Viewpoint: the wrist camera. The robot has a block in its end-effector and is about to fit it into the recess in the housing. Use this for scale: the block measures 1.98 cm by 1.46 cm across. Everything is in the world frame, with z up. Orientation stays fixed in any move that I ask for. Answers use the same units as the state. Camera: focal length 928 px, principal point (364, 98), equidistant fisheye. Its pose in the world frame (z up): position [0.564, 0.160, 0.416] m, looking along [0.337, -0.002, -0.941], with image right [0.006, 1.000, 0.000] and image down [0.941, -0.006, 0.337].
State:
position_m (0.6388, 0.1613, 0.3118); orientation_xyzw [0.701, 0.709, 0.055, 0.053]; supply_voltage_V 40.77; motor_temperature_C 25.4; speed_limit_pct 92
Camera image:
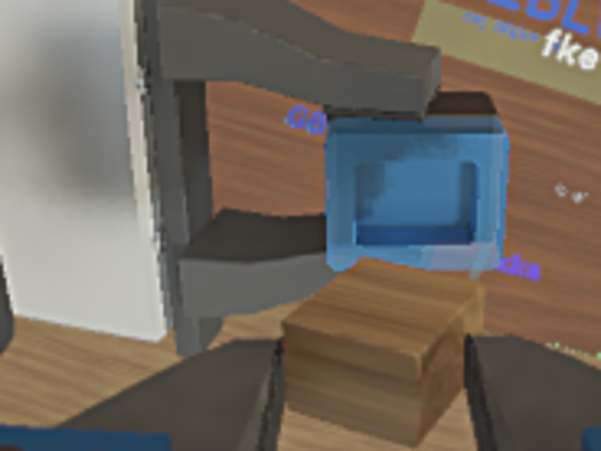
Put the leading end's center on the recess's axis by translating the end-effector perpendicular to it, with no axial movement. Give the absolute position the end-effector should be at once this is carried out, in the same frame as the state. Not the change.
(0.6355, 0.1621, 0.3118)
